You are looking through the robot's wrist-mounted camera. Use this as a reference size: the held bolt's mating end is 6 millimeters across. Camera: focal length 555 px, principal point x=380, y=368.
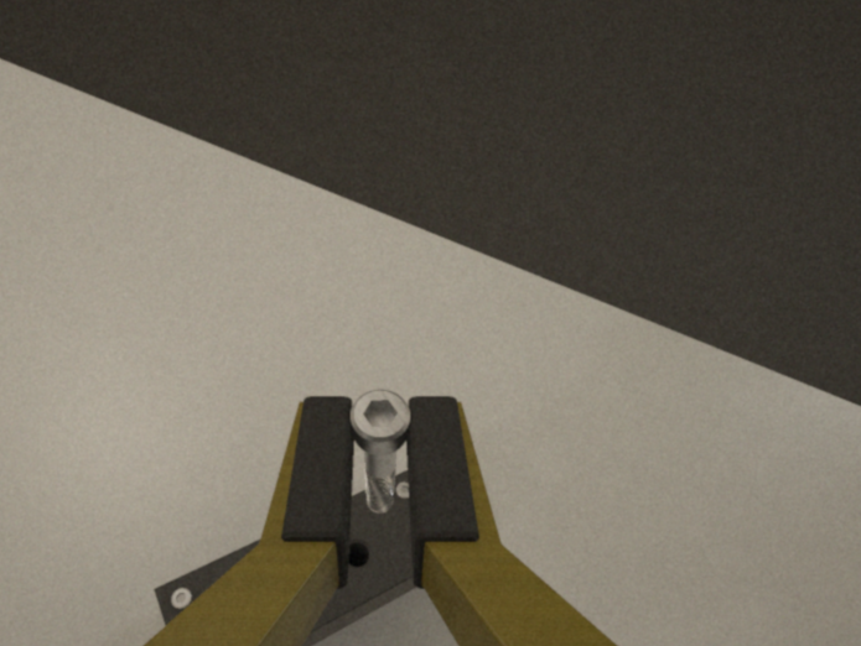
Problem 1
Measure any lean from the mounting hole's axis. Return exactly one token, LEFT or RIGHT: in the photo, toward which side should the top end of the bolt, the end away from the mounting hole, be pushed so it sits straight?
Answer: RIGHT

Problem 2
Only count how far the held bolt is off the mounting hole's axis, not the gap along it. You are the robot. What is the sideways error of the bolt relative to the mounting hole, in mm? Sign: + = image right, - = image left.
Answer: +1.3 mm

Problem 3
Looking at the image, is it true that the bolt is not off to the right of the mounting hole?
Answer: No

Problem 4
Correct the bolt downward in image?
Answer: Yes
